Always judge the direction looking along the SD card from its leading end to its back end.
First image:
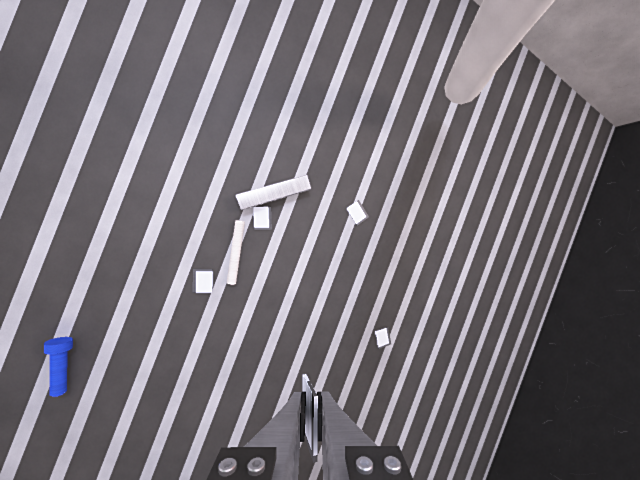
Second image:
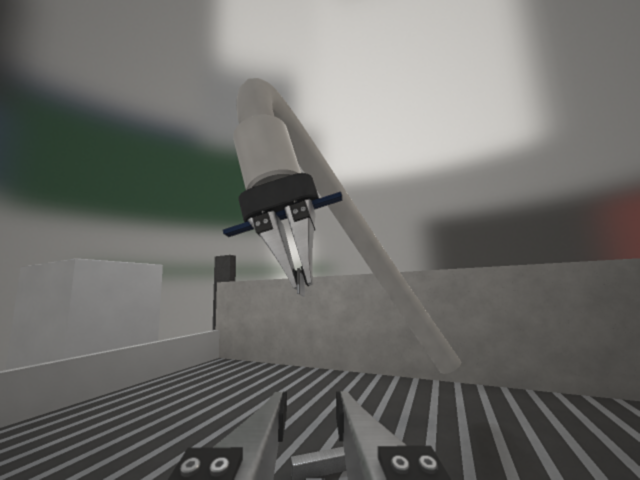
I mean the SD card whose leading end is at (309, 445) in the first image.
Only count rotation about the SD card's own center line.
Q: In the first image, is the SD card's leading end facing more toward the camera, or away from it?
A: away
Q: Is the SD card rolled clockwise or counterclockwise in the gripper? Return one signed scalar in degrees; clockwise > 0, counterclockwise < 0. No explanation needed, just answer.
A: 15.5
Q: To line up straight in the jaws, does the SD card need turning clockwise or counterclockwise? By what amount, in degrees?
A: counterclockwise, 15.5 degrees
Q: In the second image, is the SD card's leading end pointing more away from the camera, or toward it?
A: toward
